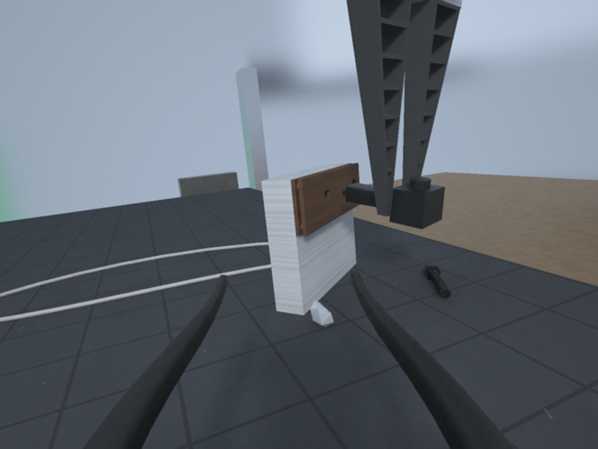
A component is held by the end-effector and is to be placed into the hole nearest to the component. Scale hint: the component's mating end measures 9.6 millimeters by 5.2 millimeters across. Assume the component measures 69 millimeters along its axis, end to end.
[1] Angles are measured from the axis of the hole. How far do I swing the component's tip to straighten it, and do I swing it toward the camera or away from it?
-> 17°, toward the camera
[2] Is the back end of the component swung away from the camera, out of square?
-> No
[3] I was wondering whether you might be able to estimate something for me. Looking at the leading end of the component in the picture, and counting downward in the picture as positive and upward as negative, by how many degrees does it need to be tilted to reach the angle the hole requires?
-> +9°
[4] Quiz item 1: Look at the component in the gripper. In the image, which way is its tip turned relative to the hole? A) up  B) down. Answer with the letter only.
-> A
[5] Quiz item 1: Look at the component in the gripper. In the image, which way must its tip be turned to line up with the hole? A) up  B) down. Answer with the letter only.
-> B
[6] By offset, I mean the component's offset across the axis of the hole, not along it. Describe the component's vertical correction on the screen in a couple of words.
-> Move it down
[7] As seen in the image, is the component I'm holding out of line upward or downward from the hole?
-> upward
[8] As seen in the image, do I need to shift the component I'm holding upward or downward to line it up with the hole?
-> downward
